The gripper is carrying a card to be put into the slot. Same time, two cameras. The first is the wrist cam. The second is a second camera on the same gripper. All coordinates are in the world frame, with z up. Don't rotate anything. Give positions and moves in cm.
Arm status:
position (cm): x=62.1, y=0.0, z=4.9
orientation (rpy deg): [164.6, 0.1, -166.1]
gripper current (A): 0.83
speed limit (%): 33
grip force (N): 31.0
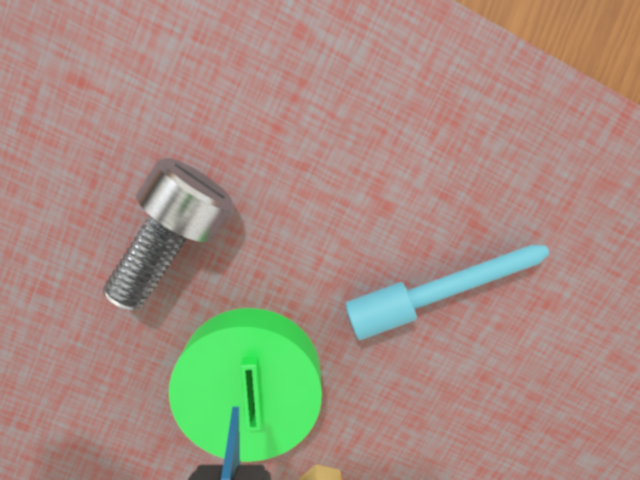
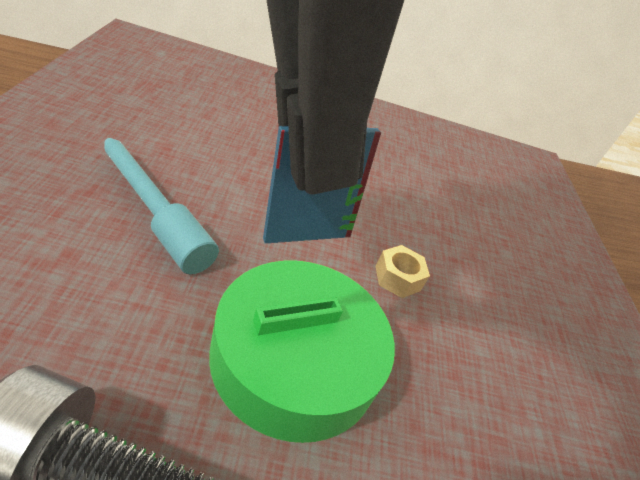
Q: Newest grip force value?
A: 31.0 N

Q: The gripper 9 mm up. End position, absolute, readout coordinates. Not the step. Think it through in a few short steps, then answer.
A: Now at x=62.1, y=0.0, z=4.9
Move by x=0.0, y=0.0, z=0.9
x: 62.1 + 0.0 = 62.1
y: 0.0 + 0.0 = 0.0
z: 4.9 + 0.9 = 5.8
Answer: x=62.1, y=0.0, z=5.8
